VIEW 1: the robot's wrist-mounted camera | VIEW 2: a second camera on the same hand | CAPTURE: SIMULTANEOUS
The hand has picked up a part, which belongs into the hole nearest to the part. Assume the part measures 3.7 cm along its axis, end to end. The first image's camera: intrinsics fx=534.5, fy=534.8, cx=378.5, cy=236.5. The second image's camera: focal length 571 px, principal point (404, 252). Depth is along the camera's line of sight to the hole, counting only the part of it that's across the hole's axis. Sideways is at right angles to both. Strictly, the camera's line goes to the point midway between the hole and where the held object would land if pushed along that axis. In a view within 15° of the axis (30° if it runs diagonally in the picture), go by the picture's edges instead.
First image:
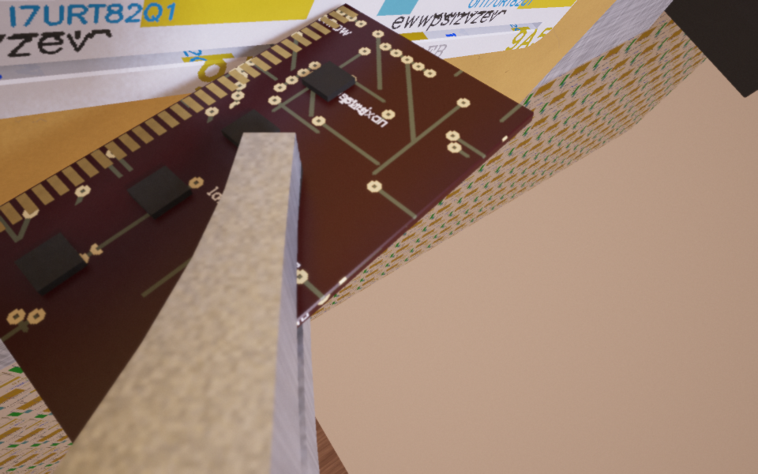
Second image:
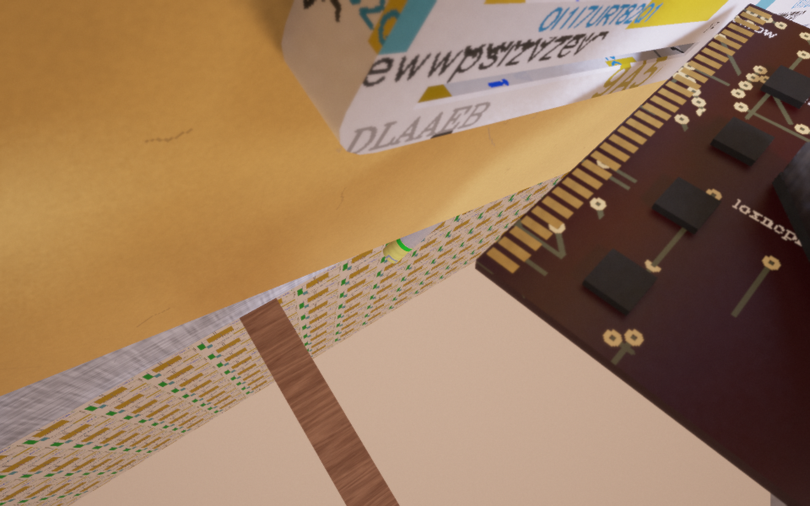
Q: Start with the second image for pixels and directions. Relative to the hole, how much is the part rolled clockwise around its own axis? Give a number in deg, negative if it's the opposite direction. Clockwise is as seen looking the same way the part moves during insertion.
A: -20

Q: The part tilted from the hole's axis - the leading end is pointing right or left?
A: Left

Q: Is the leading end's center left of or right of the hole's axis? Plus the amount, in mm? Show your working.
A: Leading end at (634, 112), hole at (594, 66)
Gap along the axis ≈ 8.0 mm
Pushed straight in, it lands at (596, 68)
Its miss has a component of 1.0 px right
Scale that way ≈ 8.25 px/mm
Offset = 1.0 / 8.25 = 0.1 mm
Final answer: 0.1 mm right

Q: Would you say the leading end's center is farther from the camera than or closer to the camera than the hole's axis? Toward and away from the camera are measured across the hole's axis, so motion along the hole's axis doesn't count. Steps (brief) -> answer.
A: The second image: leading end at (634, 112), hole at (594, 66)
The first image: leading end at (177, 105), hole at (144, 62)
Let g be the gap along the axis, d the offset away from the second image's camera, and s the offset to the right in the second image
s ≈ 0.1 mm
In the second image it looks 8.0 mm out along the axis: 0.96 g + 0.28 d = 8.0
In the first image it looks 0.8 mm across the axis (right is positive): 0.61 d + 0.79 s = 0.8
Solving: g = 8.0 mm, d = 1.2 mm
Final answer: Farther

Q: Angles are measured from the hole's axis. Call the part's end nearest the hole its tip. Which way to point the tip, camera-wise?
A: Toward the camera.

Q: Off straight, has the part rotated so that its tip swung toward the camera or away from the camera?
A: Away from the camera

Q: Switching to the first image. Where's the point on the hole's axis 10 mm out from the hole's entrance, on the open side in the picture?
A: (177, 116)

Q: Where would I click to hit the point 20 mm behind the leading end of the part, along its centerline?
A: (269, 181)

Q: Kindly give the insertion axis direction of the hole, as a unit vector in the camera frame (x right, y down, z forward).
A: [-0.54, -0.81, 0.22]

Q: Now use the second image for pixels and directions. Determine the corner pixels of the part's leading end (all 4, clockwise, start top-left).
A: (482, 252), (745, 5), (740, 15), (480, 260)

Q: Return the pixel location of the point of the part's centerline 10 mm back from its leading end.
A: (704, 151)

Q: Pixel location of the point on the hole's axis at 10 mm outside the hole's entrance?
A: (642, 124)

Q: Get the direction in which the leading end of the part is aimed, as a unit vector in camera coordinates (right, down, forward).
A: [-0.72, -0.57, 0.39]

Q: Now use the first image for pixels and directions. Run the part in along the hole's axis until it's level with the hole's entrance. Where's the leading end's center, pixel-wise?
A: (152, 63)
